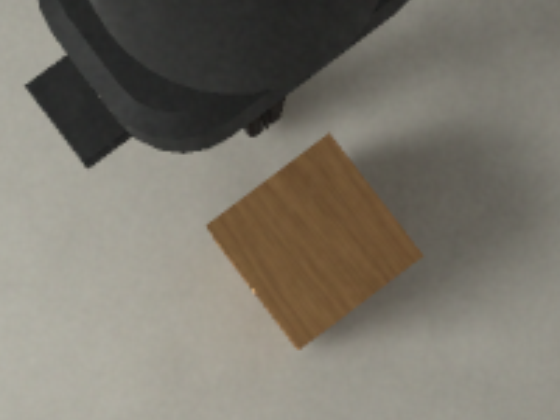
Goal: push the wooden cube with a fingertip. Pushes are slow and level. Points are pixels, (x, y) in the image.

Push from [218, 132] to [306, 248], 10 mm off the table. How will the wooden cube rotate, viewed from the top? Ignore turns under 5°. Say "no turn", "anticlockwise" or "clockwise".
no turn
